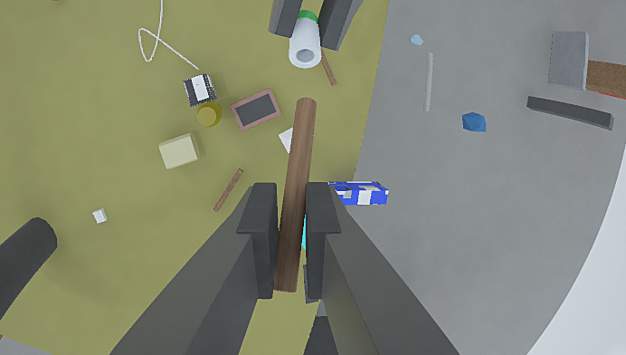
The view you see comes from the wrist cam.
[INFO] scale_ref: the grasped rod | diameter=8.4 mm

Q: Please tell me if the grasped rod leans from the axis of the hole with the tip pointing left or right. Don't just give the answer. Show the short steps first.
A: Tip at (306, 102)
50 mm back along its center line: (292, 220)
If it were straight, that would be at (309, 218)
The difference has a component of 17.5 px left
At about 2.89 px/mm, that's 17.5 / 2.89 = 6.1 mm
Its rear end leans asin(6.1 / 50) = 7° that way, so its tip points right
Answer: right
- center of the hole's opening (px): (305, 56)
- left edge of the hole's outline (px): (296, 57)
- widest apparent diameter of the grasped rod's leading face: 18 px
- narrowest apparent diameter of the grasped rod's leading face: 10 px
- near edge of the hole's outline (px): (305, 50)
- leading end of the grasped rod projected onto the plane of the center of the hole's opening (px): (305, 59)
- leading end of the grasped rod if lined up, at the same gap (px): (306, 99)
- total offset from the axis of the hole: 2.0 mm
